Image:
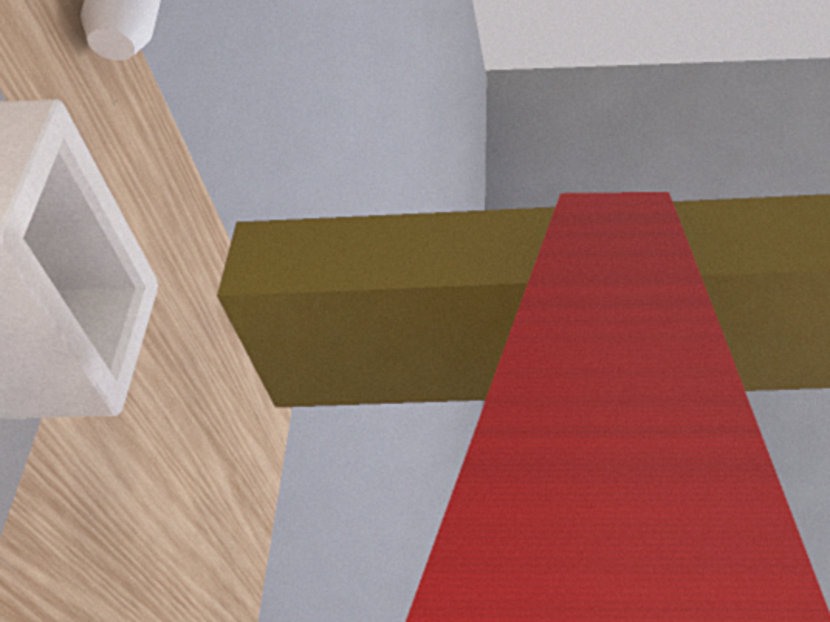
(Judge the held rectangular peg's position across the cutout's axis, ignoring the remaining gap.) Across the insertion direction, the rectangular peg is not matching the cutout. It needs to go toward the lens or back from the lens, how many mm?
Toward the lens, 2 mm.
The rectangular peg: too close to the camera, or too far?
Too far
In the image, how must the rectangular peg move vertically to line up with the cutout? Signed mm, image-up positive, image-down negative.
+8 mm
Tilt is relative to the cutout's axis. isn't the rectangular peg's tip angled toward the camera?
no
